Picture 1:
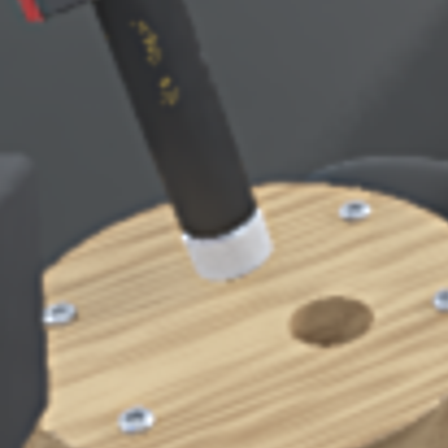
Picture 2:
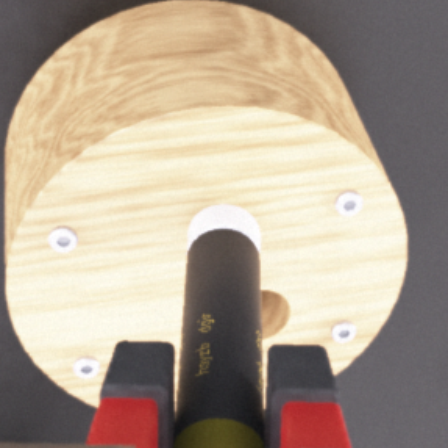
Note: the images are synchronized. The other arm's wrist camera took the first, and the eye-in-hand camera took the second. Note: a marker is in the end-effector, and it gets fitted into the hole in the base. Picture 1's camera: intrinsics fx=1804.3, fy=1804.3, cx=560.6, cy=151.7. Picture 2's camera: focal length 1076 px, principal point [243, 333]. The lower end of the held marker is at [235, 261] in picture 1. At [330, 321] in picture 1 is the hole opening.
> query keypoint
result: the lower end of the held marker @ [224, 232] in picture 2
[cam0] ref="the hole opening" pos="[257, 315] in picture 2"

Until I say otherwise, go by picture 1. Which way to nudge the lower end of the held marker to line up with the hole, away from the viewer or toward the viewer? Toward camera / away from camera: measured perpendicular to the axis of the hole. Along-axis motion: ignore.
toward

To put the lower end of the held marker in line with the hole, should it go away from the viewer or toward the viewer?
toward

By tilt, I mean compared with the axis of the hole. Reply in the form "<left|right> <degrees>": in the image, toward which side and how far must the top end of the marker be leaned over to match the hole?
right 11

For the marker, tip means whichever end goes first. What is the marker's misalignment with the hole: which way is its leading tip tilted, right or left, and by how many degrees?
Right, 11 degrees

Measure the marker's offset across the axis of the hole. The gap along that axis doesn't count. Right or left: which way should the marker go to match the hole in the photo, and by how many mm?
Right, 13 mm

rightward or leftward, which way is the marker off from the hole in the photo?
leftward

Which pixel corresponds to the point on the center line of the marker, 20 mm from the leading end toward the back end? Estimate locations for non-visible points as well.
[195, 154]

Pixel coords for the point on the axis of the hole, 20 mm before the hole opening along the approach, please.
[318, 208]

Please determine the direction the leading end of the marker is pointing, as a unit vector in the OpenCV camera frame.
[0.21, 0.84, 0.51]

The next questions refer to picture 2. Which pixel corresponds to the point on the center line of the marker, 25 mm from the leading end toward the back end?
[222, 317]

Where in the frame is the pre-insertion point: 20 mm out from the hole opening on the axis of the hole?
[277, 390]

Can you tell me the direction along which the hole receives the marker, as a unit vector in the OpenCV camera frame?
[-0.17, -0.66, 0.73]

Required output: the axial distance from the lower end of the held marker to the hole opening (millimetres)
1

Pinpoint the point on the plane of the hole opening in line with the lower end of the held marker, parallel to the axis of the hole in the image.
[223, 228]

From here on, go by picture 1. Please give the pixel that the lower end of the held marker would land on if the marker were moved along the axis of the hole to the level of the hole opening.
[236, 267]

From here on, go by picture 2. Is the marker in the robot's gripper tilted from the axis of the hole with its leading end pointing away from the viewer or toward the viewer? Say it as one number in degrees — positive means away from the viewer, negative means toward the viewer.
7

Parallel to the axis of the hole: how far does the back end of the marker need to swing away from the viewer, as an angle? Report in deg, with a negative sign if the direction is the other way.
7
